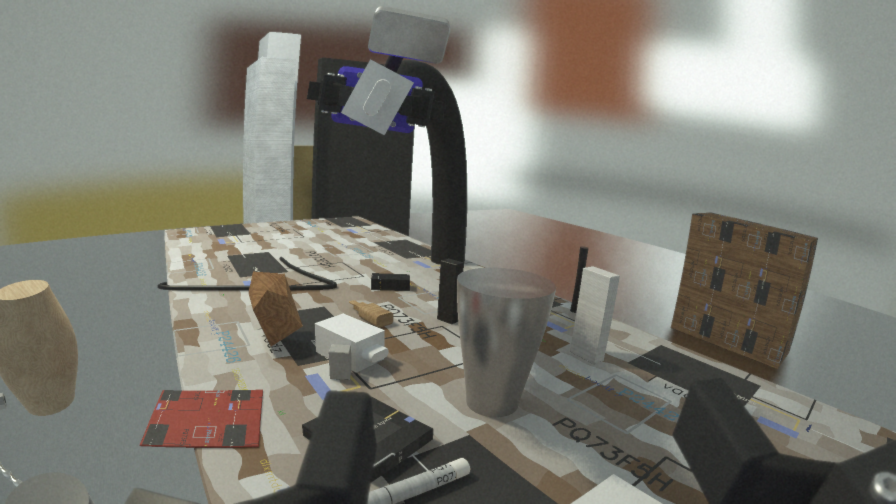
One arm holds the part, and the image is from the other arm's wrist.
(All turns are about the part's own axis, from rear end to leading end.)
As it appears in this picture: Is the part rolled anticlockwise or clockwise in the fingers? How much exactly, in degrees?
19 deg clockwise
